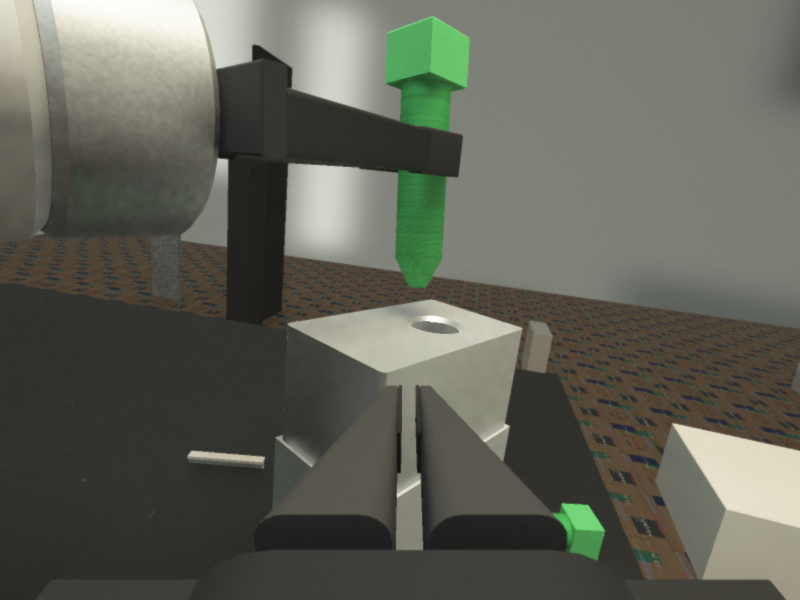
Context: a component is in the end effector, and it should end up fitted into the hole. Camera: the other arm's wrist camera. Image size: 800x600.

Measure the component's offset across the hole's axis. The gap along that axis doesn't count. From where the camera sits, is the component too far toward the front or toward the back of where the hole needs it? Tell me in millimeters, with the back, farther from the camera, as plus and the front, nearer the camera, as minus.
+7.5 mm
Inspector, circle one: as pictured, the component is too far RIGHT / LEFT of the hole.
Left
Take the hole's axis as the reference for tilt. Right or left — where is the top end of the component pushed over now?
It is pushed over to the left.
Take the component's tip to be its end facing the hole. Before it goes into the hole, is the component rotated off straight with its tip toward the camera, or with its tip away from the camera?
It's rotated with its tip toward the camera.
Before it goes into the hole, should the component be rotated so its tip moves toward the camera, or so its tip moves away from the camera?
It should be rotated so its tip moves away from the camera.
